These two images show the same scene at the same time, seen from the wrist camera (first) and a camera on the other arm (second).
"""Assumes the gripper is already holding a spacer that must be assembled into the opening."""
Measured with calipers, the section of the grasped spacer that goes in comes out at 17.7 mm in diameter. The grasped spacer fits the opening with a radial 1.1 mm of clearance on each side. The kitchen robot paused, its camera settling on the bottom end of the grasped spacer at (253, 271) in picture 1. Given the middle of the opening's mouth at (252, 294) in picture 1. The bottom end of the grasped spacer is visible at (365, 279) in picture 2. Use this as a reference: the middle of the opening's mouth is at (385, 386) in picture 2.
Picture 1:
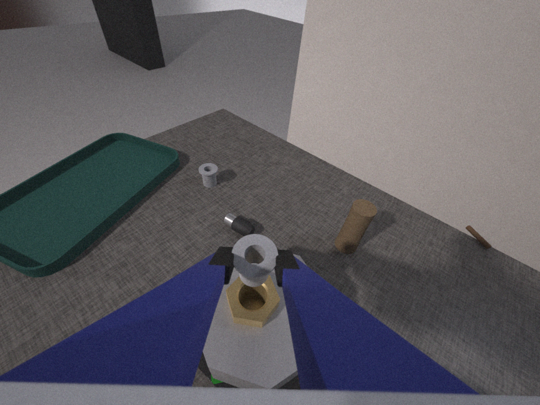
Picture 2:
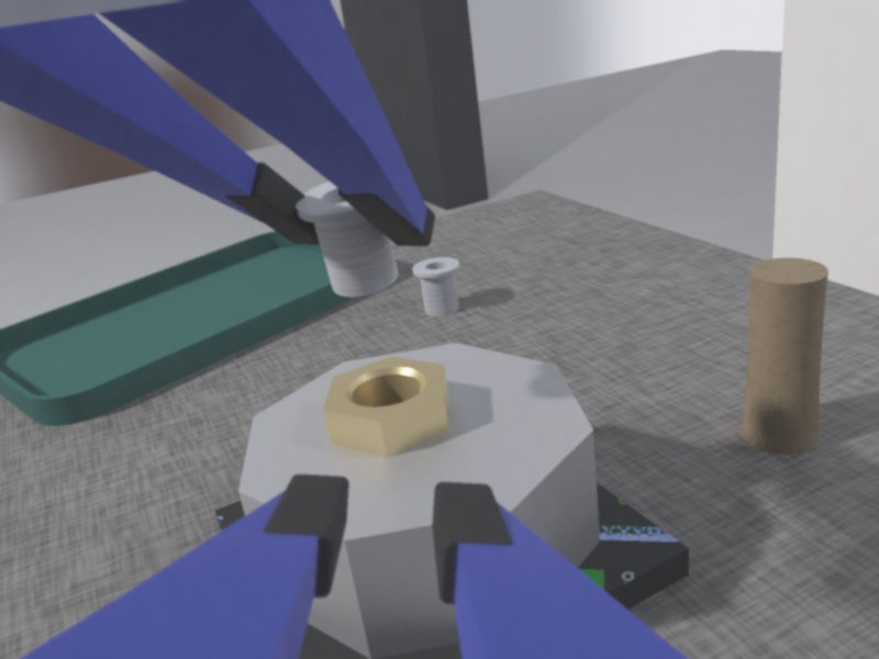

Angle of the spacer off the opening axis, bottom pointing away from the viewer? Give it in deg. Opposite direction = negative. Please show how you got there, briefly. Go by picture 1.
If it were straight, the spacer would be seen about 28° from end-on
It's seen about 21° from end-on
Its back end leans 28 - 21 = 7° toward the viewer, so its bottom points away from the viewer
Answer: 7
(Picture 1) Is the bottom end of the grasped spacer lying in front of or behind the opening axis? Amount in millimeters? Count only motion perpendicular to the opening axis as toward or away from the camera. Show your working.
Picture 1: bottom at (253, 271), opening at (252, 294)
Picture 2: bottom at (365, 279), opening at (385, 386)
Let g be the gap along the axis, d the offset away from picture 1's camera, and s the offset to the right in picture 1
s ≈ -0.2 mm
In picture 1 it looks 12.7 mm out along the axis: 0.4 g + 0.92 d = 12.7
In picture 2 it looks 28.6 mm out along the axis: 0.89 g + 0.39 d - 0.24 s = 28.6
Solving: g = 32.2 mm, d = -0.2 mm
Answer: 0.2 mm in front
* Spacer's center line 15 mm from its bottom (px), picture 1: (254, 261)
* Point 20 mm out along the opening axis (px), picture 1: (253, 281)
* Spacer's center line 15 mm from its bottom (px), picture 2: (351, 228)
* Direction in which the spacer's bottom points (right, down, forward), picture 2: [0.18, 0.84, 0.51]
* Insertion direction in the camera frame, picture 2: [0.13, 0.90, 0.41]
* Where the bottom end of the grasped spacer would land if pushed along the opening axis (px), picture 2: (384, 386)
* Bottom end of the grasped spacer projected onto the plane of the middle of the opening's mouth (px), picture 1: (252, 295)
